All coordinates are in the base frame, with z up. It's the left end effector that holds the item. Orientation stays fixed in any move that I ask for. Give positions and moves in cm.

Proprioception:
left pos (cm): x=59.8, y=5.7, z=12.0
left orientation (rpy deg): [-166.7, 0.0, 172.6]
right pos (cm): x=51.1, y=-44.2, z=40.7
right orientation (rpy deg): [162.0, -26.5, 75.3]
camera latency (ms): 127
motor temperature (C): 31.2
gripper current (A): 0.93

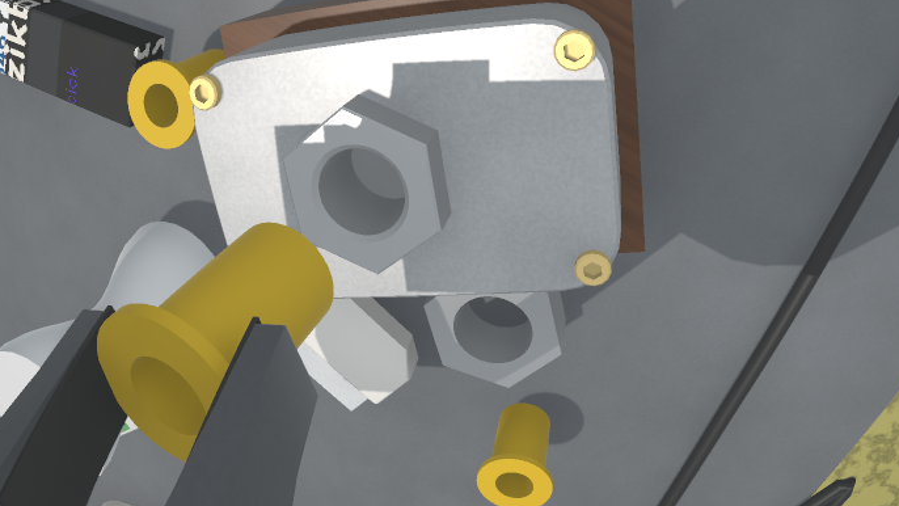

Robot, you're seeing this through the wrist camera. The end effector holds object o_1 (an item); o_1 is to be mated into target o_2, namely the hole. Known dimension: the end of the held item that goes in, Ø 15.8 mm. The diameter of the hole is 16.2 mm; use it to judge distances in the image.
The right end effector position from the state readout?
x=51.1, y=-44.2, z=40.7
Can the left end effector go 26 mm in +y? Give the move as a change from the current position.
x=0.0, y=2.6, z=0.0
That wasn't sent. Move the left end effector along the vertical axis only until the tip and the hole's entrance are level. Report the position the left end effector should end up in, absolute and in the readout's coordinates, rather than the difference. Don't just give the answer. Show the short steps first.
Now at x=59.8, y=5.7, z=12.0
Move by x=0.0, y=0.0, z=-2.9
x: 59.8 + 0.0 = 59.8
y: 5.7 + 0.0 = 5.7
z: 12.0 - 2.9 = 9.1
Answer: x=59.8, y=5.7, z=9.1
